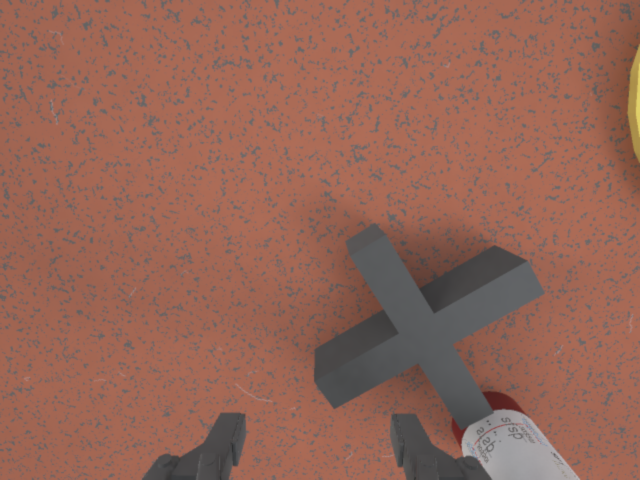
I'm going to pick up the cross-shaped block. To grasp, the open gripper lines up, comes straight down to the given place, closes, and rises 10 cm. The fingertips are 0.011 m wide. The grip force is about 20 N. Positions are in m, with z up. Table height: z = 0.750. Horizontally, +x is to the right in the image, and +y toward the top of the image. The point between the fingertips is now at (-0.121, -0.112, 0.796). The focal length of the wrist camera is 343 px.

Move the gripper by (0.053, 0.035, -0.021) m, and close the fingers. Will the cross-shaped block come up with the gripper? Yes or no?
Yes

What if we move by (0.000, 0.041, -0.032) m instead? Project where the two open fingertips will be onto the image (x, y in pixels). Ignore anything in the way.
(256, 302) and (380, 303)
